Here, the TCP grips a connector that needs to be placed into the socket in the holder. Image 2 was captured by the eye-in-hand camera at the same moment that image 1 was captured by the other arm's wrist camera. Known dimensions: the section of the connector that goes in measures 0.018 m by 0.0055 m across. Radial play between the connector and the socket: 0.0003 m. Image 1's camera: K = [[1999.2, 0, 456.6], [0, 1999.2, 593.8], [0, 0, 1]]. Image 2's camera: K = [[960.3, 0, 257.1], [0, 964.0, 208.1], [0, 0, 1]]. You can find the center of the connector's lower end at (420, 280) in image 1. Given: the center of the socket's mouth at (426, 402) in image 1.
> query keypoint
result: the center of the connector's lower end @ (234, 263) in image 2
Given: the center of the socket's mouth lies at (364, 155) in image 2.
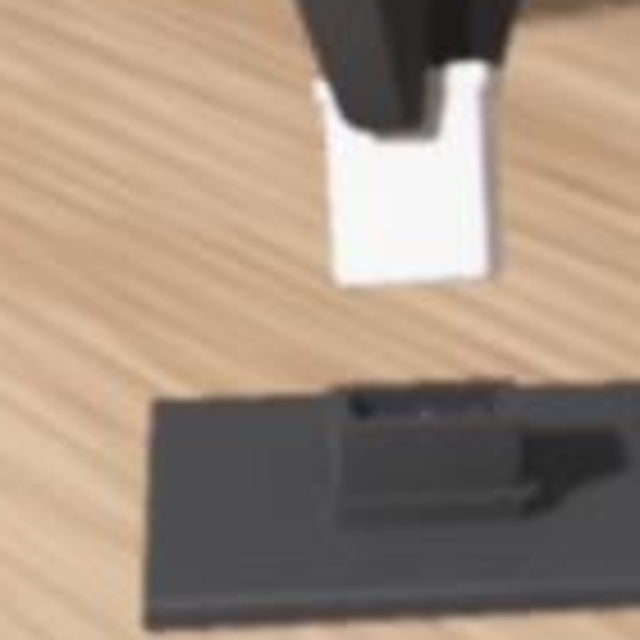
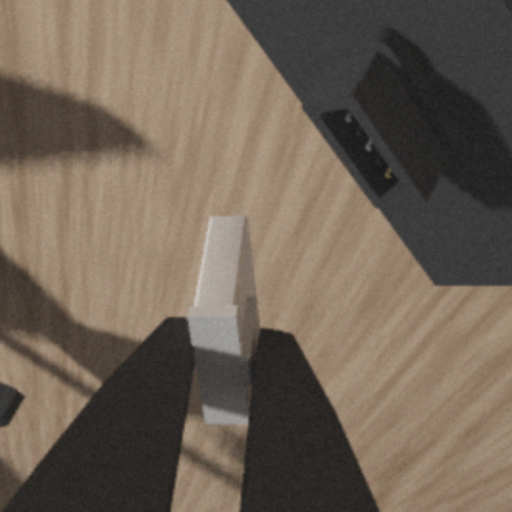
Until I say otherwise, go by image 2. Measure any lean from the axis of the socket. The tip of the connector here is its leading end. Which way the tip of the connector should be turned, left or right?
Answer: It should be turned to the right.

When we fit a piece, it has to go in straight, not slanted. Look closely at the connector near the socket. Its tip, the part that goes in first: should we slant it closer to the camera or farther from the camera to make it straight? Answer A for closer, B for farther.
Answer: A

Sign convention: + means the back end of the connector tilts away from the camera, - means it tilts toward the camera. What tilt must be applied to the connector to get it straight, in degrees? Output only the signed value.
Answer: +25.1

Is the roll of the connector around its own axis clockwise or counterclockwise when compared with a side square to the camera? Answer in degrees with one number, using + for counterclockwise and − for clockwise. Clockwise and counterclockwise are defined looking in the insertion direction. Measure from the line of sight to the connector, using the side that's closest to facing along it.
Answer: 11.5

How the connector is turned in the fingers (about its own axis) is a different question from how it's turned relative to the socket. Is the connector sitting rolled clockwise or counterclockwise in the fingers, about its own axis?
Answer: Counterclockwise

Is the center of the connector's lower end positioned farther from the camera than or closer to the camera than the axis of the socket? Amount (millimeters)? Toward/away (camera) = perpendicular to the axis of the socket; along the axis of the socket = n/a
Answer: Farther, 8.2 mm

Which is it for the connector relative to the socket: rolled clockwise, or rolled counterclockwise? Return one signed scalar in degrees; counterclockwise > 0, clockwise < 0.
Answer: -29.0

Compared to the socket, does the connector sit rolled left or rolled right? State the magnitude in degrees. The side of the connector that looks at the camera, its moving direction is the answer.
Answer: Right, 29.0°
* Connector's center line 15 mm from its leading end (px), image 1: (412, 140)
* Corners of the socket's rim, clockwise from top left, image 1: (348, 392), (500, 386), (506, 412), (351, 418)
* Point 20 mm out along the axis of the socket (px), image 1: (428, 253)
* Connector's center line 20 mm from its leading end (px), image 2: (221, 362)
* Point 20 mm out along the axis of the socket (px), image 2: (307, 256)
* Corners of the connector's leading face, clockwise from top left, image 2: (209, 215), (248, 214), (258, 309), (222, 309)
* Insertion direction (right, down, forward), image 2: [0.46, -0.73, 0.50]
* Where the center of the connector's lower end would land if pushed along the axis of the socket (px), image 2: (302, 154)
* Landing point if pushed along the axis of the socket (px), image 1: (419, 454)

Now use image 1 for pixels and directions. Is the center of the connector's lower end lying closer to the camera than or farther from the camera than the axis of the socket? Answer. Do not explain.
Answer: Closer
